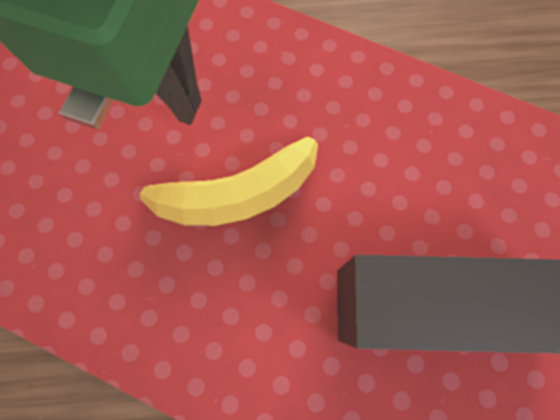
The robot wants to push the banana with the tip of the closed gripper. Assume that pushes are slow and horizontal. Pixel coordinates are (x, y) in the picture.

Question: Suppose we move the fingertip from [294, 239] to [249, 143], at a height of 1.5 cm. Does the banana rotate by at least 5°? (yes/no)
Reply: yes
